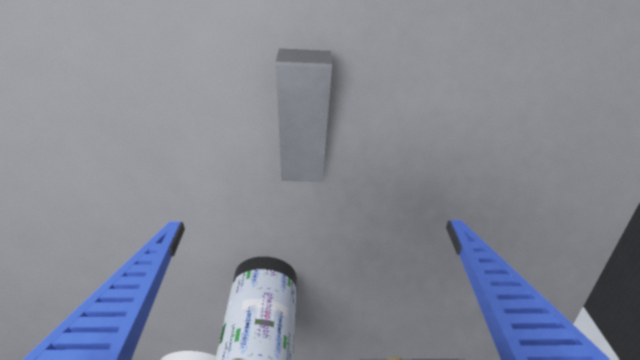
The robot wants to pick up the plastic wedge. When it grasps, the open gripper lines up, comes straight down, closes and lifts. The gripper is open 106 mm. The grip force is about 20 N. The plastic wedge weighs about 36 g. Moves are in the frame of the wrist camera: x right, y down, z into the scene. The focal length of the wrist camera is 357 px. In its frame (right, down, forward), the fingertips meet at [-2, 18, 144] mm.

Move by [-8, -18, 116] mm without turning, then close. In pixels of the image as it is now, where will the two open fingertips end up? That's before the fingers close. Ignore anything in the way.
[234, 180] and [379, 180]

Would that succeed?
No.
